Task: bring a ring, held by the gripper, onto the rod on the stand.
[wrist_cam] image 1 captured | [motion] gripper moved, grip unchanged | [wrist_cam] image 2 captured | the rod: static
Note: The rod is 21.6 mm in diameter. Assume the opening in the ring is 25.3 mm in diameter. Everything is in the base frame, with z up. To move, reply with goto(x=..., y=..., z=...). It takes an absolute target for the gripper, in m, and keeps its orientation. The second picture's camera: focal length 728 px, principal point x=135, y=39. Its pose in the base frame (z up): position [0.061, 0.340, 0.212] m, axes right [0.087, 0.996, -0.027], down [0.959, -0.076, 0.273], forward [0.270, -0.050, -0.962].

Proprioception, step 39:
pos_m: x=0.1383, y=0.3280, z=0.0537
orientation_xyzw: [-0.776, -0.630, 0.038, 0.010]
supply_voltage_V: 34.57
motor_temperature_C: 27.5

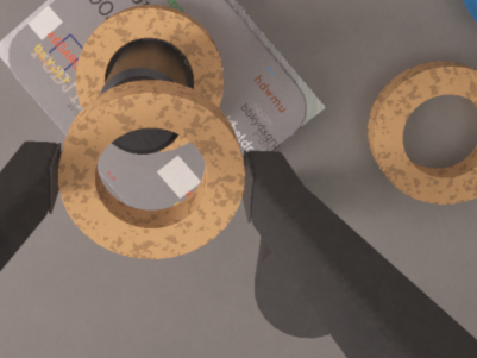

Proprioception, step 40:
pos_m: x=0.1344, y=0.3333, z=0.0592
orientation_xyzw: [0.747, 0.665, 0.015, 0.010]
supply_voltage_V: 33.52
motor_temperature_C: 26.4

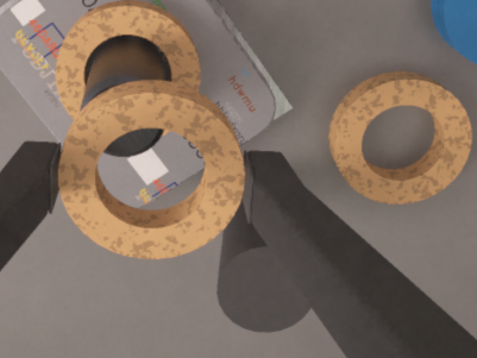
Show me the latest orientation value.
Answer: [0.747, 0.665, 0.015, 0.010]
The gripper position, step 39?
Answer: x=0.1383, y=0.3280, z=0.0537
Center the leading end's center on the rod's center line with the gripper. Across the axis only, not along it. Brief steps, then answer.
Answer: Now at x=0.1344, y=0.3333, z=0.0592
Move by x=-0.0073, y=-0.0064, z=0.0000
x: 0.1344 - 0.0073 = 0.1271
y: 0.3333 - 0.0064 = 0.3269
z: 0.0592 + 0.0000 = 0.0592
Answer: goto(x=0.1271, y=0.3269, z=0.0592)
